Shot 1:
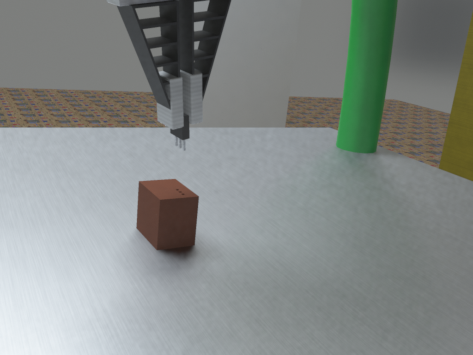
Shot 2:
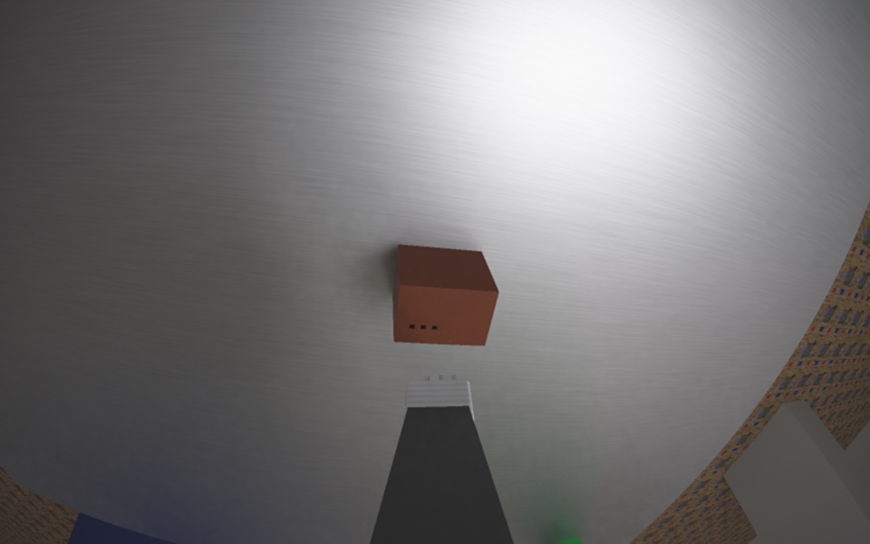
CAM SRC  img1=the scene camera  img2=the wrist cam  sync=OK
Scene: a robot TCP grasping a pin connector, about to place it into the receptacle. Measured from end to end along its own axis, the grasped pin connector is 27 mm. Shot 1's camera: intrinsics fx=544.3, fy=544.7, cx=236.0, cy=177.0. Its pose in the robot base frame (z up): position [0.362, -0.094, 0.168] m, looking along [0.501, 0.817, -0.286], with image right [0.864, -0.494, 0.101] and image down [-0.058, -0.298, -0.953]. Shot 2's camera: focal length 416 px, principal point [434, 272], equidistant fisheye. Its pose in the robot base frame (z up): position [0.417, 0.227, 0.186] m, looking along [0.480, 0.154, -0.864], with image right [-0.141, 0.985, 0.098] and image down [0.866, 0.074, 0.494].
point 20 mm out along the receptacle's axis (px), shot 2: [426, 357]
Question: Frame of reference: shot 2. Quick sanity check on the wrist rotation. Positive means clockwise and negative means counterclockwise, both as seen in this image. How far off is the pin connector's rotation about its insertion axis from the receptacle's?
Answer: -9°
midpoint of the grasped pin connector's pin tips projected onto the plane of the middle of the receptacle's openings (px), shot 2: [432, 326]
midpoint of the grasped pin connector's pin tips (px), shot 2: [440, 377]
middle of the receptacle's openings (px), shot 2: [423, 327]
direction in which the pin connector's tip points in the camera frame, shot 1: [-0.01, 0.89, 0.45]
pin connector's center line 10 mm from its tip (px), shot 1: [179, 135]
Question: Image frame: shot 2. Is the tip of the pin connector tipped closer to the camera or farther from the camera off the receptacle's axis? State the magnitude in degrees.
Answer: farther, 11°
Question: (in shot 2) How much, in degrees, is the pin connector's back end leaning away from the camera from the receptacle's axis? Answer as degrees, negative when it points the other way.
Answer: -11
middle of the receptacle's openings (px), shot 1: [180, 191]
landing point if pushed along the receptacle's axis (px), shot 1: [177, 190]
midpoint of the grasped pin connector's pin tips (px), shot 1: [180, 147]
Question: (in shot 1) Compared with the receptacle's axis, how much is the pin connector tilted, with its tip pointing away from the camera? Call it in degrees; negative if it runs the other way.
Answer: 10
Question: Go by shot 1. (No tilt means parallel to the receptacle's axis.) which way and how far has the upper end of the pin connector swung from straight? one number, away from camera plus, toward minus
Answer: -10°
